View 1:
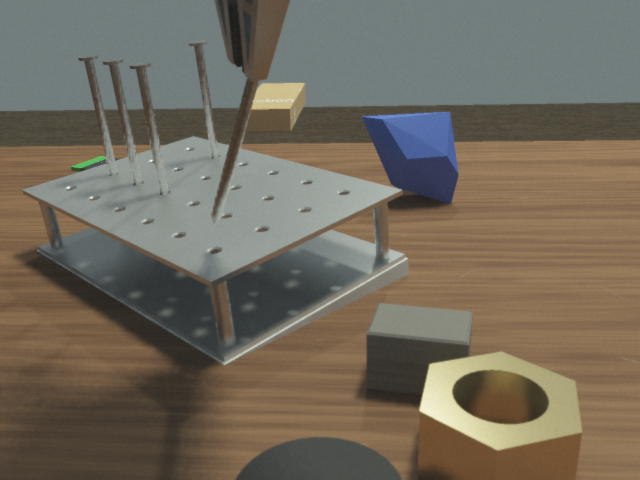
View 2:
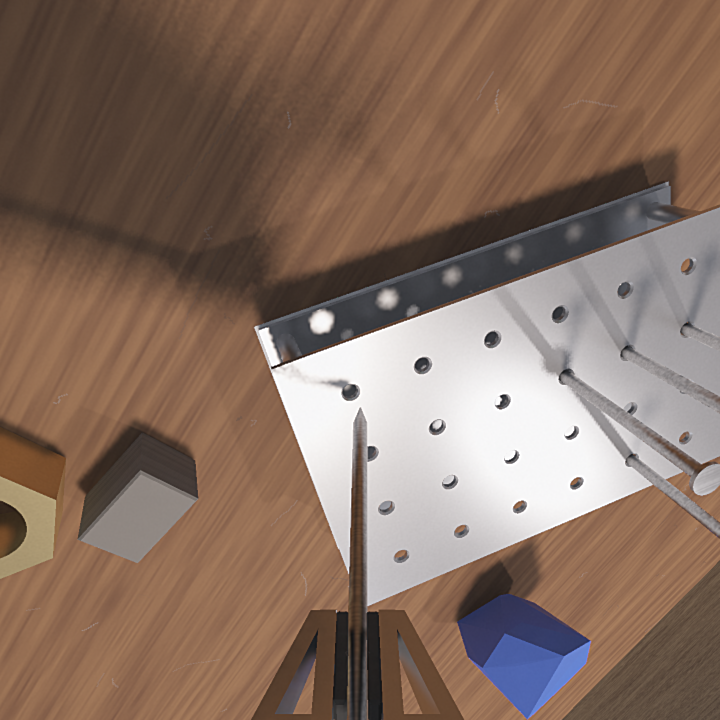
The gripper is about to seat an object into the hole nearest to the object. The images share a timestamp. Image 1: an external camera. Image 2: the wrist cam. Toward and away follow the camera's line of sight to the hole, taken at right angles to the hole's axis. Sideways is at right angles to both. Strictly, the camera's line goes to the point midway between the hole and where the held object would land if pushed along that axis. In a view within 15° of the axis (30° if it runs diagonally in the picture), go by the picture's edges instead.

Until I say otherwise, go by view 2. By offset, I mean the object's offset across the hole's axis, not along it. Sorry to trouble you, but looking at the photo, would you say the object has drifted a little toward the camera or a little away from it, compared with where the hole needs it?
away
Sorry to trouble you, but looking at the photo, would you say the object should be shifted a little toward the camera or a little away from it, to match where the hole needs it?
toward
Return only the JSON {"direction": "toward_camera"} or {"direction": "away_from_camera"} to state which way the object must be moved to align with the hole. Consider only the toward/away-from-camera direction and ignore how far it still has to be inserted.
{"direction": "toward_camera"}
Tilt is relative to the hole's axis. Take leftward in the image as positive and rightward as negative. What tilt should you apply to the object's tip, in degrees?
21°
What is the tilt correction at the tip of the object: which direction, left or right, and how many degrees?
Left, 21°
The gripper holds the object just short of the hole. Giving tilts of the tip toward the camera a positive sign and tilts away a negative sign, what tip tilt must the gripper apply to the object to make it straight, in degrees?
-9°
